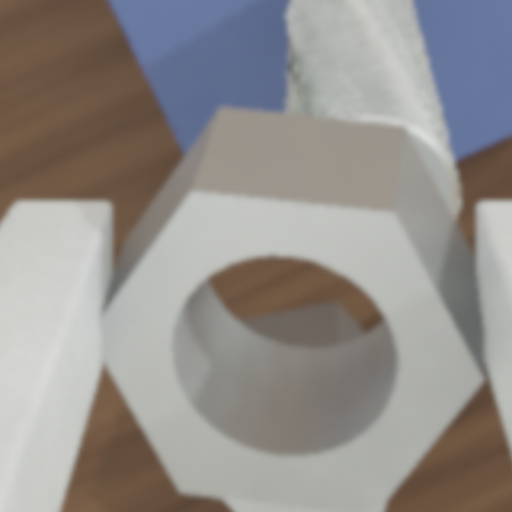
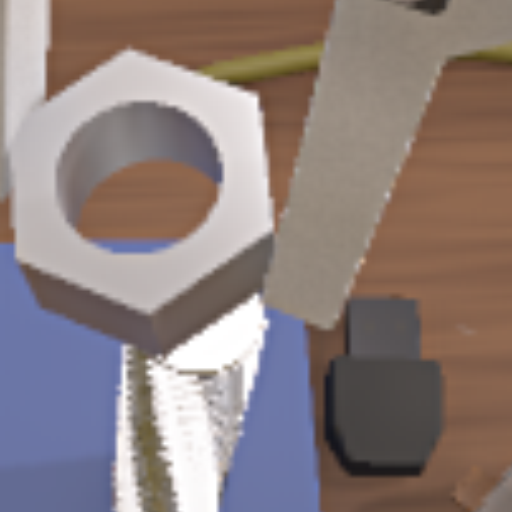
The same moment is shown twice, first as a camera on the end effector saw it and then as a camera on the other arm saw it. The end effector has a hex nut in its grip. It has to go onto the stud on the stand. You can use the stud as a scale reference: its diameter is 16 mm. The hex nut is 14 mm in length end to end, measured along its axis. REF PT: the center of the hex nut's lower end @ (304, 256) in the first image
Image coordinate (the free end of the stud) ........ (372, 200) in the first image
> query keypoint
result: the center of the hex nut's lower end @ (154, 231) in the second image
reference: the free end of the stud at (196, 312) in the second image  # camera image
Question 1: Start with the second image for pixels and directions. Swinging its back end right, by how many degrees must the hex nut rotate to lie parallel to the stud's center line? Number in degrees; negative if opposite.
9

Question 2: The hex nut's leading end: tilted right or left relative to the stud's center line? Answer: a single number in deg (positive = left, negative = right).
-9

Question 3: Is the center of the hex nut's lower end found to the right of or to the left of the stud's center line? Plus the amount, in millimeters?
Left, 6 mm

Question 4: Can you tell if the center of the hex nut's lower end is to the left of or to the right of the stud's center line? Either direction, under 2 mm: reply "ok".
Left

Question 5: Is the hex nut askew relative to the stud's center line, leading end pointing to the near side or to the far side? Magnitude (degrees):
Far side, 6°

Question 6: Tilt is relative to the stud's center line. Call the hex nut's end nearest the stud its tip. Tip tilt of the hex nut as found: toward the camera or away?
As found, the tip is tilted 6° away from the camera.

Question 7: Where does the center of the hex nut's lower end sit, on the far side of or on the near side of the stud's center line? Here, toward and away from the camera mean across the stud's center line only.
Far side
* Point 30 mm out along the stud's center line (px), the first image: (391, 356)
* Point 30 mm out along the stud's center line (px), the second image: (218, 175)
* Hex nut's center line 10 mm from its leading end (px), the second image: (142, 191)
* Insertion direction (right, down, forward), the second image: [0.03, 0.51, 0.86]
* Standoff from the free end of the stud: 14 mm
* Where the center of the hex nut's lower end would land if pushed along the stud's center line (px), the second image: (148, 288)
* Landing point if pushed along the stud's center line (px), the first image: (303, 194)

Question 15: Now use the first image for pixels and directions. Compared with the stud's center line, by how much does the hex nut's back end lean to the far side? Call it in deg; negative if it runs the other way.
8

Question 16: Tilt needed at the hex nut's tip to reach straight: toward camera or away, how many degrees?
Away, 8°
